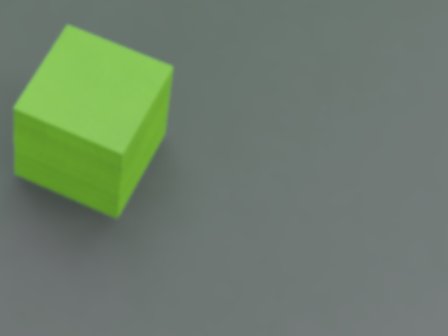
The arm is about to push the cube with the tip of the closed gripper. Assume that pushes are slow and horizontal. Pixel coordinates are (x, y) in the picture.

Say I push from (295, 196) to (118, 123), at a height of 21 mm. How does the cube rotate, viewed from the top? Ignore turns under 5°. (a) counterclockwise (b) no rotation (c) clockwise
b
